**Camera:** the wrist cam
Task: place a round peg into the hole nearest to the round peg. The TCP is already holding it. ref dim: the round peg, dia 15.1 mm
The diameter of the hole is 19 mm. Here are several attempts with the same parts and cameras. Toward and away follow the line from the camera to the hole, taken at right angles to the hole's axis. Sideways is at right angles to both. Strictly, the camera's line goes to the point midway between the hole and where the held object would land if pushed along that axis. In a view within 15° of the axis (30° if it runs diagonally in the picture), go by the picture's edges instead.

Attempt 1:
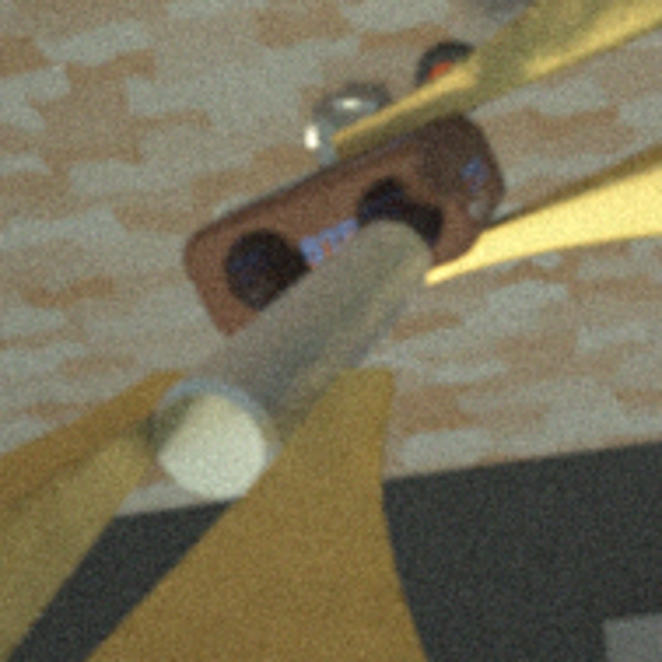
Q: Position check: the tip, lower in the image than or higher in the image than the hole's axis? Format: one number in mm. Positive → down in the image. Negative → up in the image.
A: -0.2

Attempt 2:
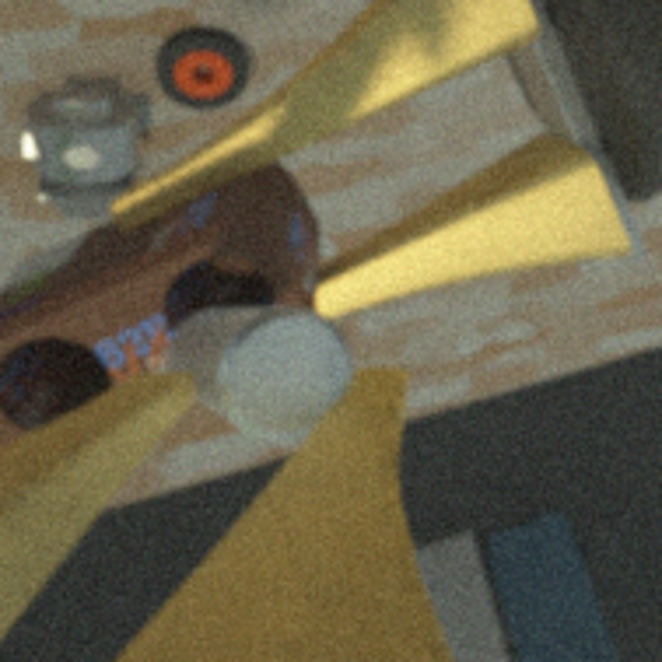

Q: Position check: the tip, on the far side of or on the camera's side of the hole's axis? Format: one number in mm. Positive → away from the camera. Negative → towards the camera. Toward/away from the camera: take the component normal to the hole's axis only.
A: +2.9

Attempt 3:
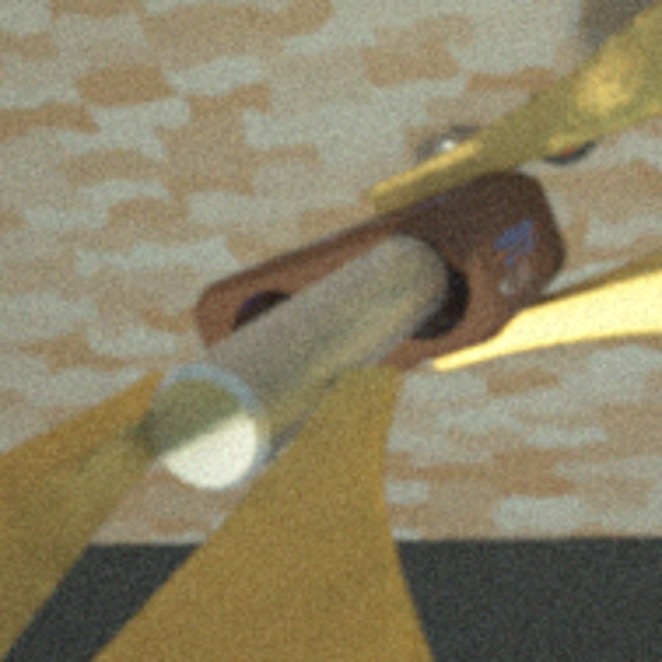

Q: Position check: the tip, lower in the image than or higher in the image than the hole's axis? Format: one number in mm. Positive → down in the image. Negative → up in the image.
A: -3.3

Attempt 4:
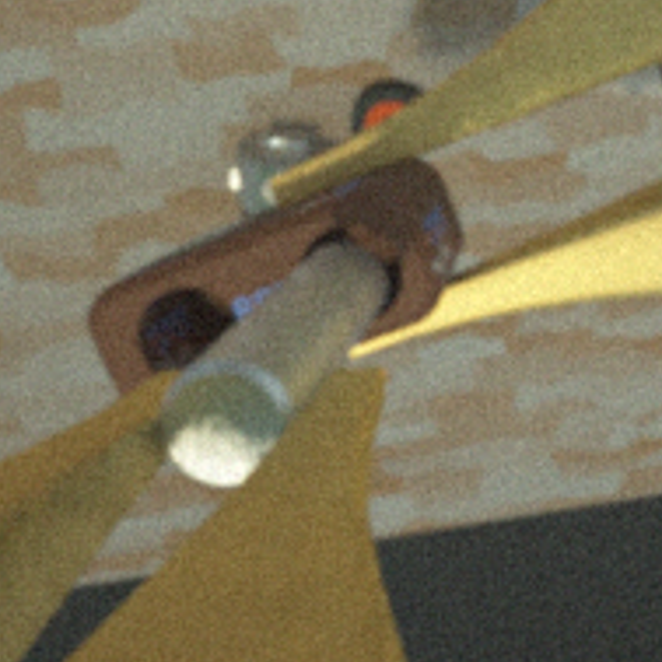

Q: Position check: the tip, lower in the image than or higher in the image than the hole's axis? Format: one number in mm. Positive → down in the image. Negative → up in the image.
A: 0.0

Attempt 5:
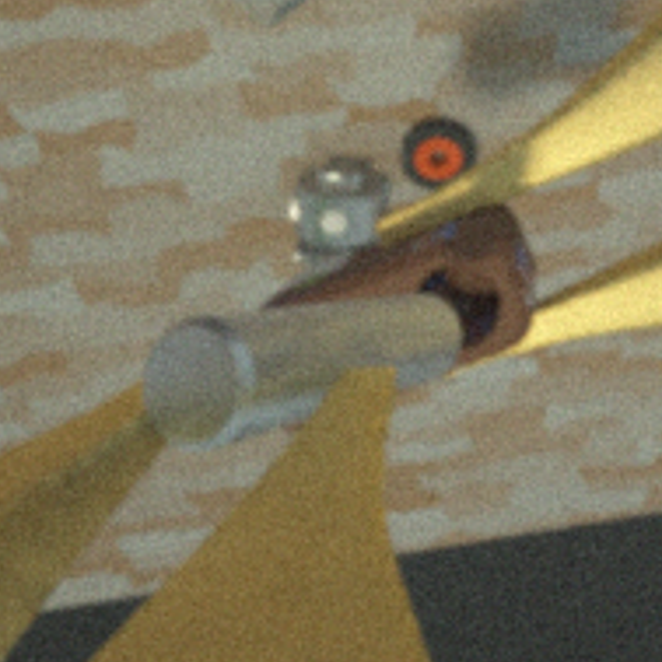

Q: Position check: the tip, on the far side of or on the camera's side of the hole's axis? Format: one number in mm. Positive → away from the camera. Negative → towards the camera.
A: -2.9

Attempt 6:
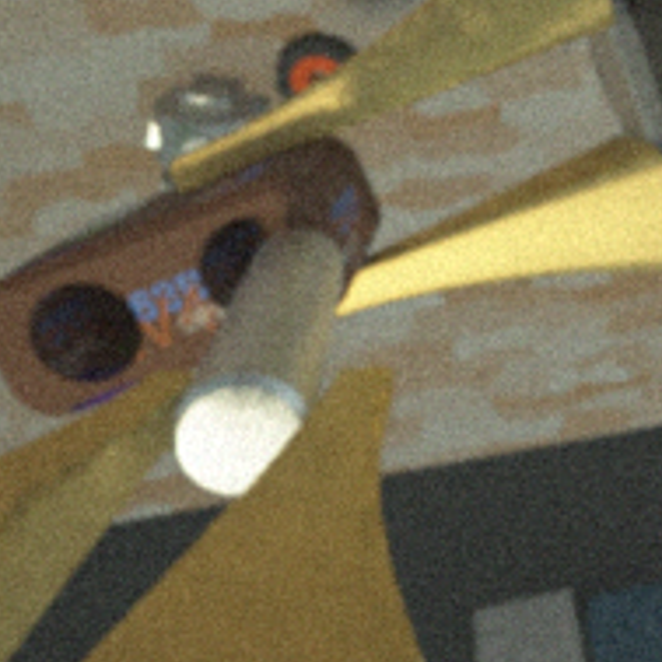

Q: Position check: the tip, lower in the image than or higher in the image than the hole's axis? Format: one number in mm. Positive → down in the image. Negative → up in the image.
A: -0.4

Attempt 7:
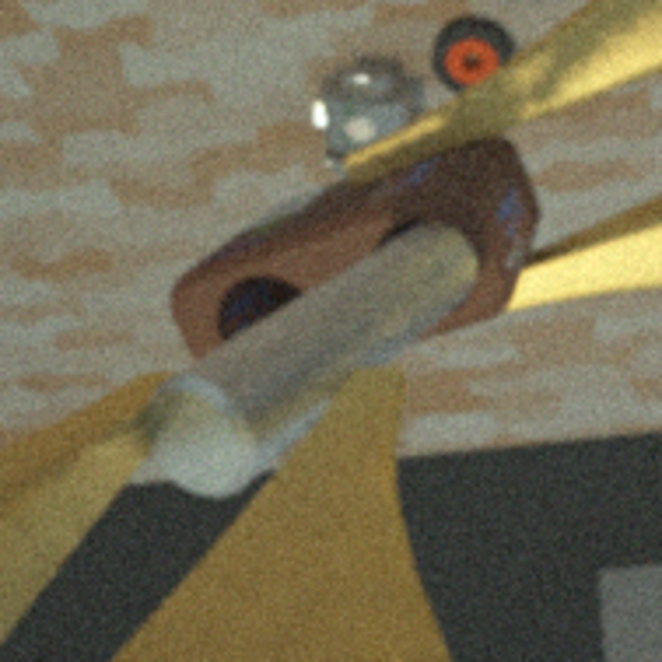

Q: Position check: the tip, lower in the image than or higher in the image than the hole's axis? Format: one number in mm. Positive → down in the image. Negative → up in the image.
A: -2.4

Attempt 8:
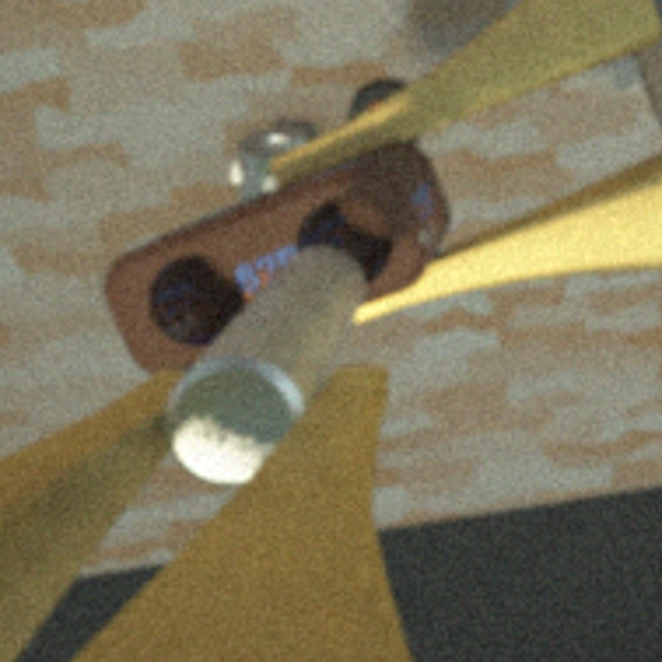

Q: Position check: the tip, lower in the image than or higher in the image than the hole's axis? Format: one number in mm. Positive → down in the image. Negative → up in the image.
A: +3.0
